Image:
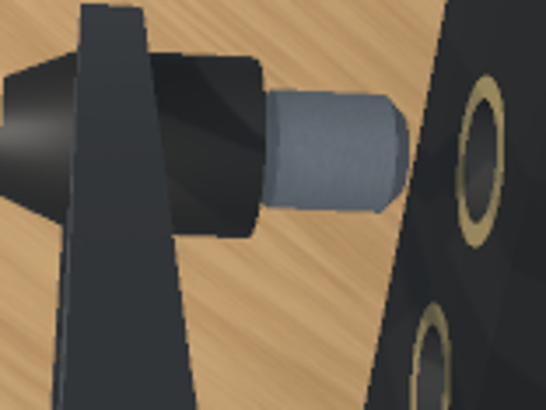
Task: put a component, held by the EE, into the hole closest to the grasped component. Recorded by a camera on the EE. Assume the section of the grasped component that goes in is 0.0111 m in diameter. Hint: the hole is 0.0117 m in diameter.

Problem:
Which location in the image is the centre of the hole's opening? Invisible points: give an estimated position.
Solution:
[479, 161]

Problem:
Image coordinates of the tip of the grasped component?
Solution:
[399, 154]

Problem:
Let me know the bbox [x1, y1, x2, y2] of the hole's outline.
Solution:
[463, 99, 497, 223]

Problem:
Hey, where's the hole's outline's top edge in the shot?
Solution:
[484, 98]

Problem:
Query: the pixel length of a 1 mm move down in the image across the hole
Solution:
10.8

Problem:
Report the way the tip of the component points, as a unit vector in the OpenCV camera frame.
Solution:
[1.00, 0.05, 0.05]

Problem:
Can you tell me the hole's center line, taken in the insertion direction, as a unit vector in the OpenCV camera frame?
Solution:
[1.00, 0.09, 0.01]

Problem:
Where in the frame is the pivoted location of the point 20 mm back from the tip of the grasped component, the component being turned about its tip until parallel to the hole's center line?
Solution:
[186, 135]

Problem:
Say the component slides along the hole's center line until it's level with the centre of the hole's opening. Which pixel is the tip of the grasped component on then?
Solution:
[476, 161]

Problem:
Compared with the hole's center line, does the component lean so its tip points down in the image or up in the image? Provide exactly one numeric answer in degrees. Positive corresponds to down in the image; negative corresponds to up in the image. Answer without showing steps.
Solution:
-2

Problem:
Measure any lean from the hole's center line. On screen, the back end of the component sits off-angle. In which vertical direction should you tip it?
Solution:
Up

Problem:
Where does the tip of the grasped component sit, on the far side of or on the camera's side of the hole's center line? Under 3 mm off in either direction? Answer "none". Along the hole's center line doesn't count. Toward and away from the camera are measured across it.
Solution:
none

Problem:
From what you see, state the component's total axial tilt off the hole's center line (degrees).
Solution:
3
